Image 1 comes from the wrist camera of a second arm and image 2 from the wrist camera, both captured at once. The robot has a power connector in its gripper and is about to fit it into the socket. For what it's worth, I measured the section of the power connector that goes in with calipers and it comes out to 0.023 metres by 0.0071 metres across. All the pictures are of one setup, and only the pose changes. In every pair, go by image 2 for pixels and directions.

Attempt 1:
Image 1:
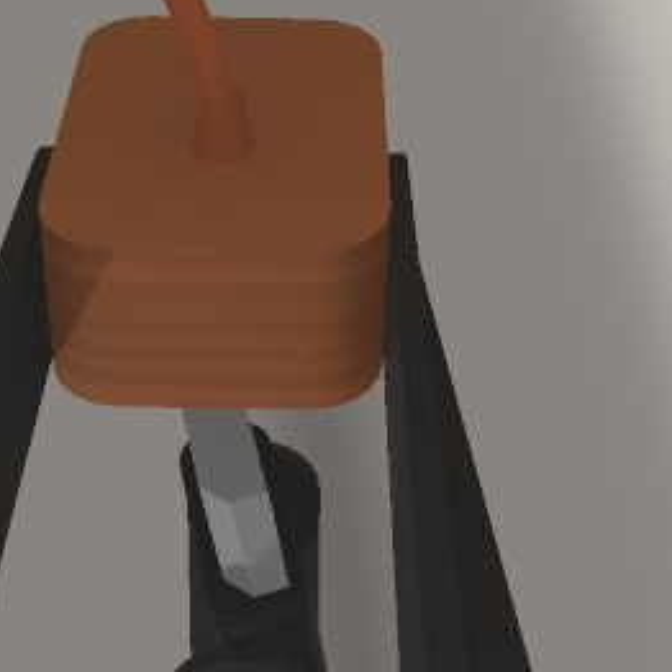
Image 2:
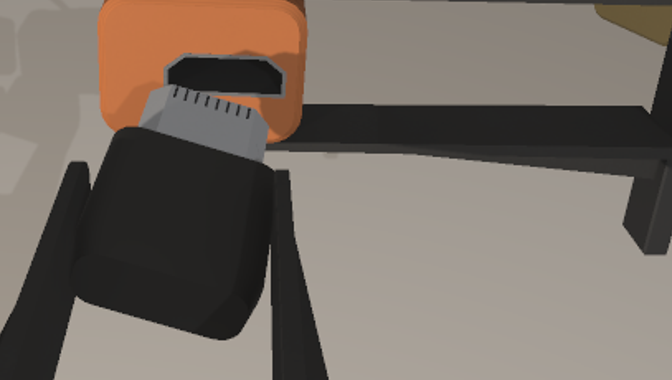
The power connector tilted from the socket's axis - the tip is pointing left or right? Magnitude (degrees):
6° right
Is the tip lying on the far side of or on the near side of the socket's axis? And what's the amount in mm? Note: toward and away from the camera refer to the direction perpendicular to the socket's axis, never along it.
1.2 mm to the near side
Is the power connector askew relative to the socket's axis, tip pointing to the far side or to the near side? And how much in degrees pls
8° to the near side
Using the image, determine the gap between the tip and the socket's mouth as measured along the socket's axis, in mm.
18.6

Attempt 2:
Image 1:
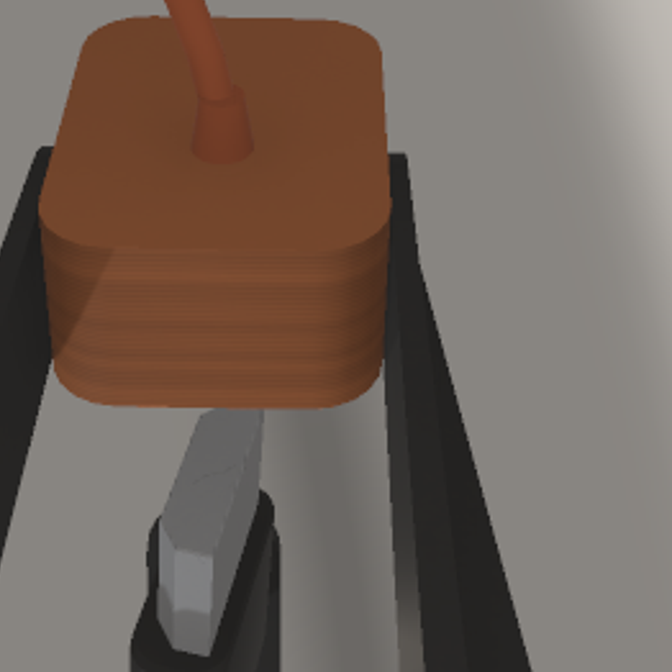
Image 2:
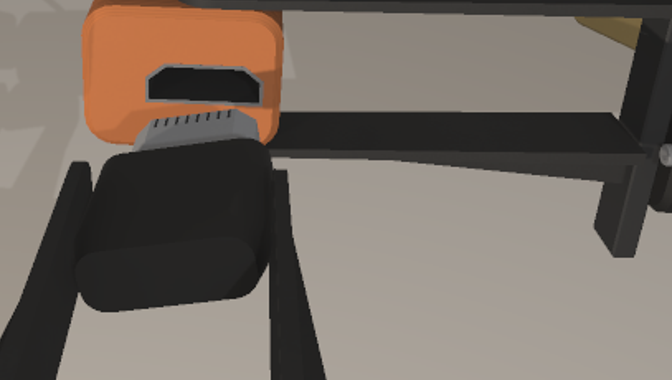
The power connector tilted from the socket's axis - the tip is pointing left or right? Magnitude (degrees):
2° right
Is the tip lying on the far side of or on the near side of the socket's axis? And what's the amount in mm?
2.0 mm to the near side
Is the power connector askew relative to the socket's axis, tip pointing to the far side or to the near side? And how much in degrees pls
3° to the far side
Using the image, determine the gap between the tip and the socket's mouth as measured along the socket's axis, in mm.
24.1

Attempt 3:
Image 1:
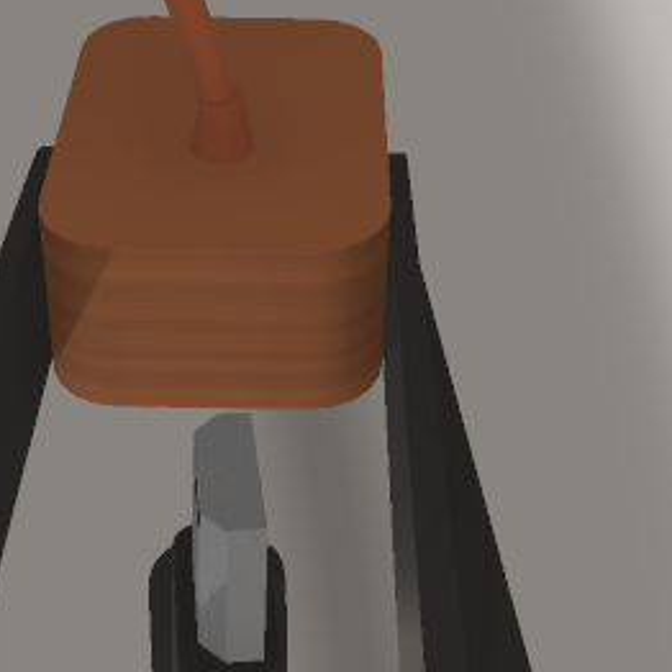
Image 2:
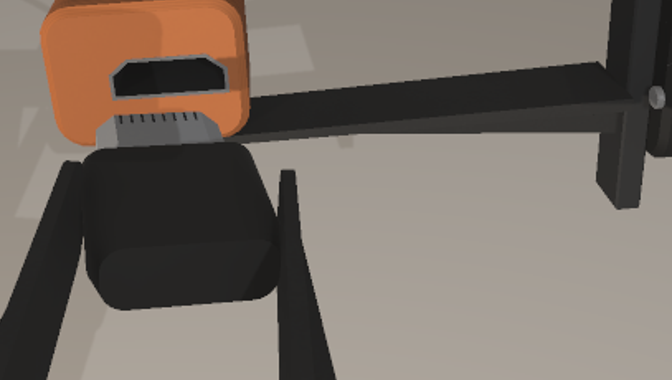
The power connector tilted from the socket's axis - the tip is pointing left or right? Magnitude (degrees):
11° left
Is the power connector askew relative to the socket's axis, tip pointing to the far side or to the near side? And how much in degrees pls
4° to the far side
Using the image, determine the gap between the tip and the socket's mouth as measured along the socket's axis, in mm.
23.6

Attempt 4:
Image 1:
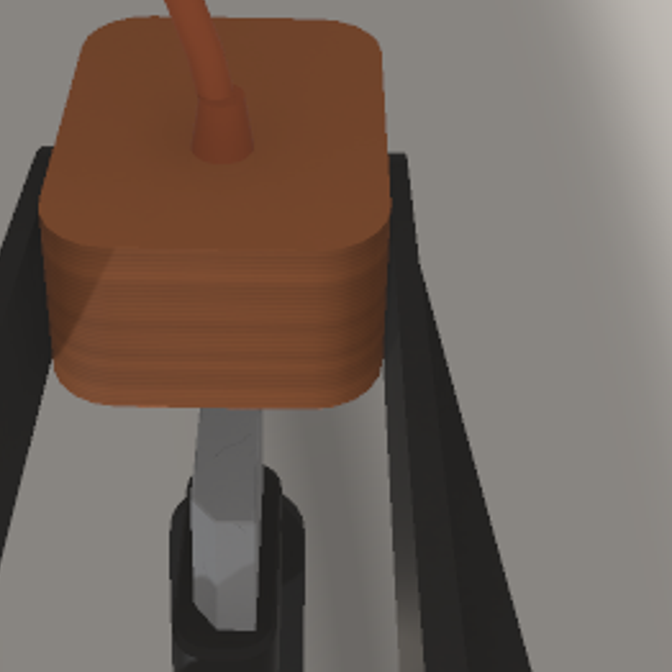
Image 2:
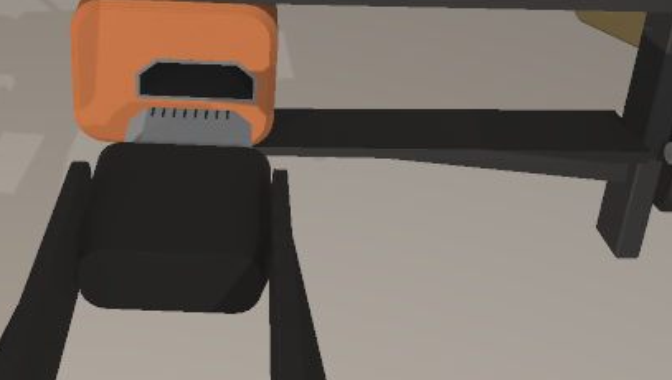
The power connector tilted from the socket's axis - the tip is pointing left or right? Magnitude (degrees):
0°
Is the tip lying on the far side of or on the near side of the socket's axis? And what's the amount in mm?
0.0 mm
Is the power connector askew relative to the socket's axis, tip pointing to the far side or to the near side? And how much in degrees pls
0°
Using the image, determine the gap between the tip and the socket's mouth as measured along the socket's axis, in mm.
19.4
